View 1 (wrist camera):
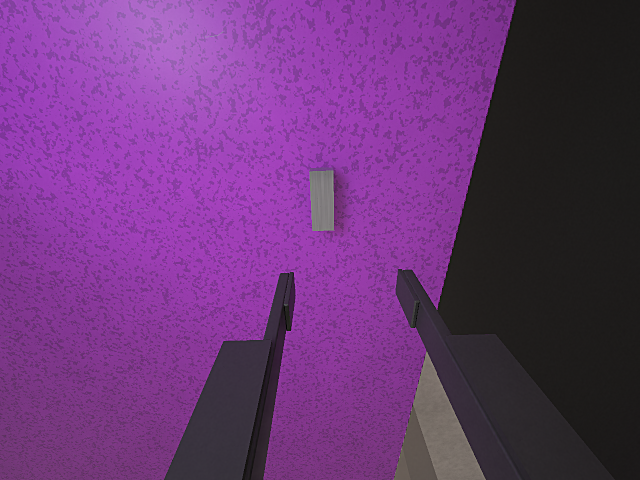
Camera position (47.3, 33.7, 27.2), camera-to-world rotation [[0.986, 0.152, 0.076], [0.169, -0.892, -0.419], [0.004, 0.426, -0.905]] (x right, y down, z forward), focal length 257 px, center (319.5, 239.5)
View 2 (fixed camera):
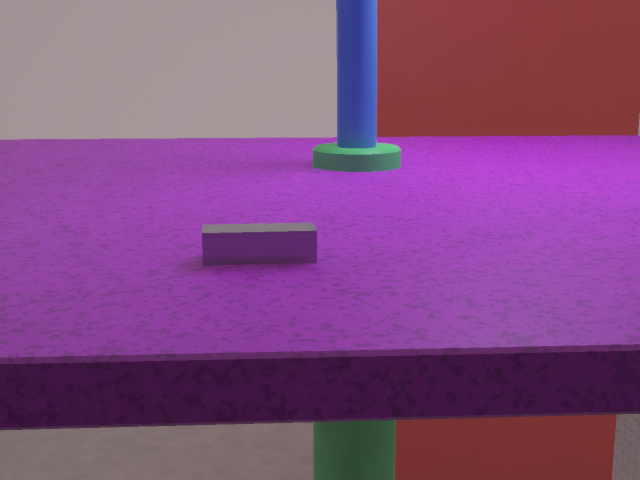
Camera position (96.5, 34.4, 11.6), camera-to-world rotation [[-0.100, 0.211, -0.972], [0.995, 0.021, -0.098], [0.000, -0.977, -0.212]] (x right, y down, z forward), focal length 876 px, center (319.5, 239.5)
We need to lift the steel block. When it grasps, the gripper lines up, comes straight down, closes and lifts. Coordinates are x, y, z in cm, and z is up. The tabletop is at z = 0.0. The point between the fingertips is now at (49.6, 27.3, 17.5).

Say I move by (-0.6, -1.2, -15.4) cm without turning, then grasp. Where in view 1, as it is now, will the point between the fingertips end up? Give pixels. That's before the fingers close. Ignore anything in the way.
(323, 203)

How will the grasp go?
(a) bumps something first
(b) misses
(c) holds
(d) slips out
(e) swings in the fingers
b

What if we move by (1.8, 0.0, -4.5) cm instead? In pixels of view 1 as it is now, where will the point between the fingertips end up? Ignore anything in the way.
(367, 244)

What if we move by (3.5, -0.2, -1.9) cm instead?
(406, 273)

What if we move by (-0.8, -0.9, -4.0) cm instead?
(322, 254)

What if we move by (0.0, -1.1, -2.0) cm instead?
(337, 277)
